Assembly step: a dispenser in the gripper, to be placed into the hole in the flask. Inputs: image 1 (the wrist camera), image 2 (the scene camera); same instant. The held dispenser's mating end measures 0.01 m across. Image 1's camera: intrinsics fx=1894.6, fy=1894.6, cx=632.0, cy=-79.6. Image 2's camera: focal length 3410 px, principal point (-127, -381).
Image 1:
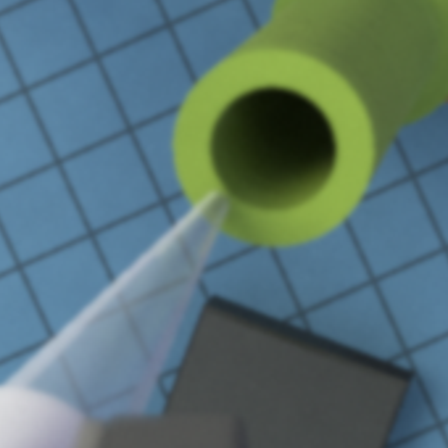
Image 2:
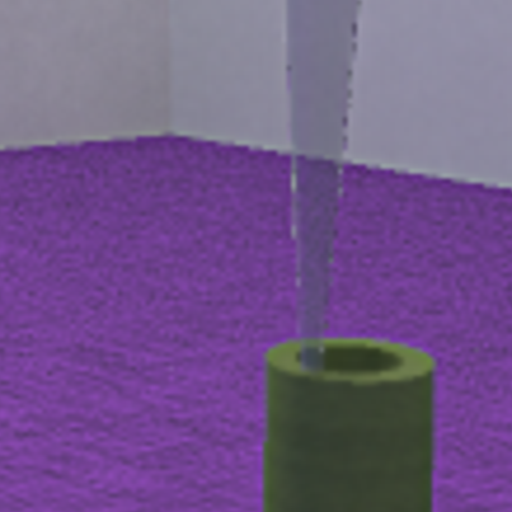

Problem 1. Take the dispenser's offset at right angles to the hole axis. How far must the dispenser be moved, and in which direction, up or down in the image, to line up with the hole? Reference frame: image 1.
4.6 mm up
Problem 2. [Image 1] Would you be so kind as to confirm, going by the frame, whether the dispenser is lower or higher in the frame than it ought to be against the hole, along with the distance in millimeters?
Lower, 4.6 mm
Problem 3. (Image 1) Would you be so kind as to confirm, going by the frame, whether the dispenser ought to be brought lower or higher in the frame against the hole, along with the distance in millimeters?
Higher, 4.6 mm
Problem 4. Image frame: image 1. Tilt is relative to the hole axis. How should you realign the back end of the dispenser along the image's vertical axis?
Tilt it up
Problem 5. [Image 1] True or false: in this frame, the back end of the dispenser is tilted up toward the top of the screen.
False
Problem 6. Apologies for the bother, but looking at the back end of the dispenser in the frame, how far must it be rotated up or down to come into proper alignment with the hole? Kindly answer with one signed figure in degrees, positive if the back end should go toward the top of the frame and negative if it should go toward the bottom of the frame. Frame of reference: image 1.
+3.2°
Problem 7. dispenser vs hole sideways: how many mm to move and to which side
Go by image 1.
4.8 mm, right
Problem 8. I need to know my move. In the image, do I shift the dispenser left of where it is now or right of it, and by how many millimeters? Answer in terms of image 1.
Right of it, 4.8 mm
